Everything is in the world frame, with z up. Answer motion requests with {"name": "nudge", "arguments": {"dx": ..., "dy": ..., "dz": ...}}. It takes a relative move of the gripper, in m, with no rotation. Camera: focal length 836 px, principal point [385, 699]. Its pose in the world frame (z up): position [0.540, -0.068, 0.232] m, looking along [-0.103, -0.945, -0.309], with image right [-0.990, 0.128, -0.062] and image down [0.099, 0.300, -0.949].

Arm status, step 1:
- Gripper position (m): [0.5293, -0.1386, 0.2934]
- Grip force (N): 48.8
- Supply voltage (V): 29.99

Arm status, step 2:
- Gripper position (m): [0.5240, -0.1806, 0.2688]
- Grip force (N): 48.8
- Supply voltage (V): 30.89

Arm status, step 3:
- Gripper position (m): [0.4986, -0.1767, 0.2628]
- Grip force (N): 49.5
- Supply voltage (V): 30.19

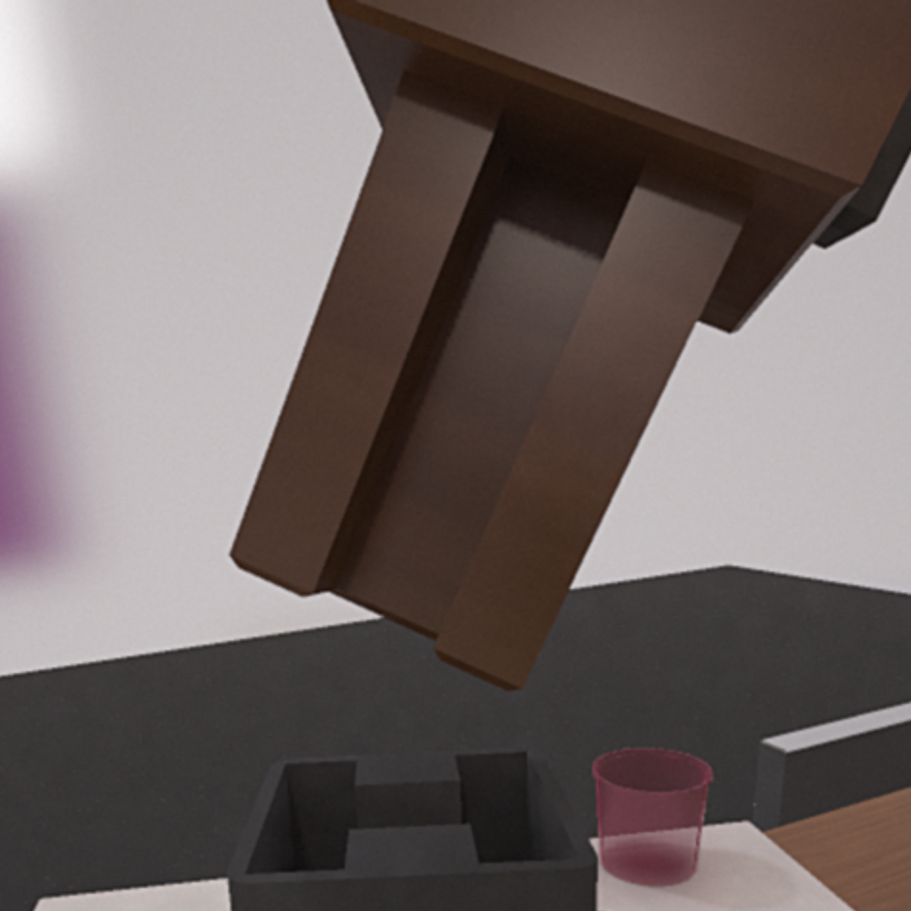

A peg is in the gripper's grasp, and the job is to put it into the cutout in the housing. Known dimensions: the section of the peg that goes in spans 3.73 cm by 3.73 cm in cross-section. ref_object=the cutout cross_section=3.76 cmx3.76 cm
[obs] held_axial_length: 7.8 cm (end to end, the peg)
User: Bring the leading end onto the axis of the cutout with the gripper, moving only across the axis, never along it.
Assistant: {"name": "nudge", "arguments": {"dx": 0.0011, "dy": 0.0084, "dz": 0.0005}}

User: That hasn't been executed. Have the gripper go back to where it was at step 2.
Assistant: {"name": "nudge", "arguments": {"dx": 0.0254, "dy": -0.0039, "dz": 0.0060}}

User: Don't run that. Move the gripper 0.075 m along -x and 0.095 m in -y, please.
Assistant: {"name": "nudge", "arguments": {"dx": -0.0750, "dy": -0.0950, "dz": 0.0000}}
